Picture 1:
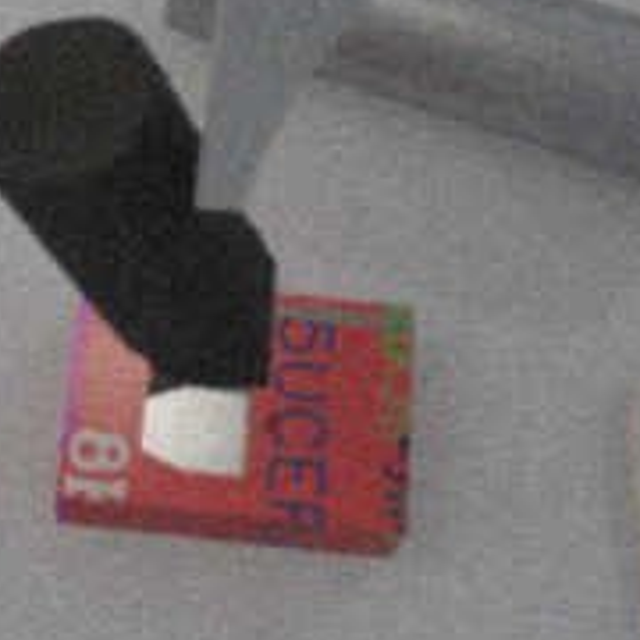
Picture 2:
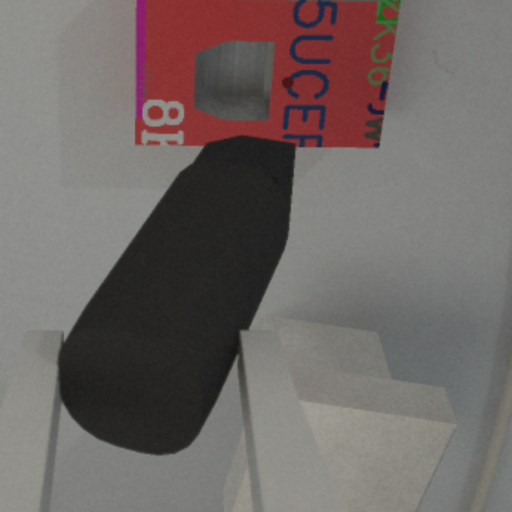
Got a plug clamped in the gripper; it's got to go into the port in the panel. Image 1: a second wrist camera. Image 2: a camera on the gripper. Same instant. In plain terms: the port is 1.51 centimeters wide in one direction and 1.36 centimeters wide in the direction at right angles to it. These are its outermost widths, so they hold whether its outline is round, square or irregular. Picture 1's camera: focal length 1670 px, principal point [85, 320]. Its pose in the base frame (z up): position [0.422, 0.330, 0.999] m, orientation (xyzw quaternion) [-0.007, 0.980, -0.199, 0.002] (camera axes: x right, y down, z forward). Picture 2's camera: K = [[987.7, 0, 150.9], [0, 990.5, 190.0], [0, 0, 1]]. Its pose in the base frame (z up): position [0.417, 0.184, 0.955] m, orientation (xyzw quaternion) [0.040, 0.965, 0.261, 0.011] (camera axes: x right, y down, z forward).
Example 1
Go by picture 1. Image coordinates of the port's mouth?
[197, 415]

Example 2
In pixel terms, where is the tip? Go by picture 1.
[215, 328]

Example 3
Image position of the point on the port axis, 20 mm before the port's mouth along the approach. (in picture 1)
[208, 358]

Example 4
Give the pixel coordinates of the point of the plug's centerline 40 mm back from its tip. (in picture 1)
[96, 153]

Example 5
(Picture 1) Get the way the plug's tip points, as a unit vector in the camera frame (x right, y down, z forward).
[0.34, 0.40, 0.85]

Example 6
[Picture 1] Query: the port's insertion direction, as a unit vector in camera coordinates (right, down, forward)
[0.00, 0.39, 0.92]

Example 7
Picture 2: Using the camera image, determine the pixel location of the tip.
[248, 180]

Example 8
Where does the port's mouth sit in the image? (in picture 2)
[233, 81]

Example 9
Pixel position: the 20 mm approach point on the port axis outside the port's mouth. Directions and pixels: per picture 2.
[242, 133]

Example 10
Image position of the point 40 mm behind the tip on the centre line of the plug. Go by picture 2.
[158, 339]

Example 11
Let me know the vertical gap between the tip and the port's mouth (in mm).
32.6 mm

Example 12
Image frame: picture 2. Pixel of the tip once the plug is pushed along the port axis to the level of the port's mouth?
[233, 88]

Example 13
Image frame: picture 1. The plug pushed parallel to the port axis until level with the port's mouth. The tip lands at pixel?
[197, 425]

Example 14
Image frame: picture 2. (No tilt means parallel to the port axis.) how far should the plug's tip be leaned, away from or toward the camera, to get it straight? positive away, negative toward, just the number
-4°

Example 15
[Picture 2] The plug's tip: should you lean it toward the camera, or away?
toward

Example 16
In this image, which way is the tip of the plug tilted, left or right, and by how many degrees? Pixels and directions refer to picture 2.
Right, 20 degrees

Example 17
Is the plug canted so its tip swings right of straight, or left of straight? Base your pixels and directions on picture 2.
Right

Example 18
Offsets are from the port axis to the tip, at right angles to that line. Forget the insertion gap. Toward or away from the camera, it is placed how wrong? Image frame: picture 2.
Too far away from the camera

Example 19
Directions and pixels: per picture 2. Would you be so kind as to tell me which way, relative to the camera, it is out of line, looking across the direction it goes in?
Away from the camera
